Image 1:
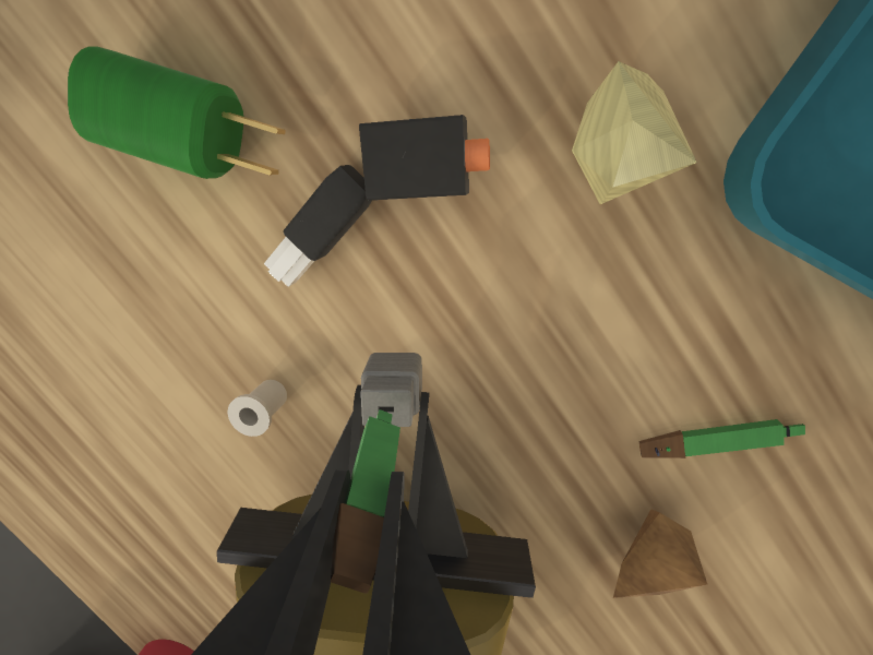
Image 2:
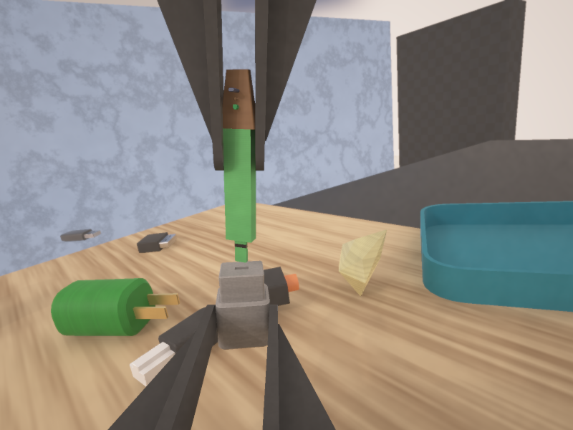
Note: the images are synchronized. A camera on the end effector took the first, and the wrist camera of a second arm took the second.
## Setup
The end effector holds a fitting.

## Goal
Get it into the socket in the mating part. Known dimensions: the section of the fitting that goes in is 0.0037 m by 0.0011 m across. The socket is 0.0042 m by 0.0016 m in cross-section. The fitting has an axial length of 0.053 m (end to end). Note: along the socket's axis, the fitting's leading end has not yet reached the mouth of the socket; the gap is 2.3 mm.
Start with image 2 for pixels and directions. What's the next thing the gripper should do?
Twist the fitting 23 degrees counterclockwise, as seen from its back end. Then guide it straight in.

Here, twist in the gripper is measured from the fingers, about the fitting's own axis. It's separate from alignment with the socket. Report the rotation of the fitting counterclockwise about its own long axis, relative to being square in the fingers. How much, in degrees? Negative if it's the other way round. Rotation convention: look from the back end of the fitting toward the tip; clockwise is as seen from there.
-21
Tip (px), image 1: [385, 413]
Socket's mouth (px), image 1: [386, 409]
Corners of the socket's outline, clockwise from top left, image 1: [378, 406], [394, 406], [394, 412], [378, 411]
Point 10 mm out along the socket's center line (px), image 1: [380, 428]
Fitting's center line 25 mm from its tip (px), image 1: [373, 472]
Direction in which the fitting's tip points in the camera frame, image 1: [0.02, -0.34, 0.94]
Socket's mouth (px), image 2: [241, 268]
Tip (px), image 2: [241, 261]
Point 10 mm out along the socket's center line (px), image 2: [240, 237]
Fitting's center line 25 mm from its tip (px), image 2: [240, 179]
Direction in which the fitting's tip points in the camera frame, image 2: [-0.02, 0.96, 0.29]
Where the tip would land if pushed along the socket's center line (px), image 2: [241, 268]
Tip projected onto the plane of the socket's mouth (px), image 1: [386, 409]
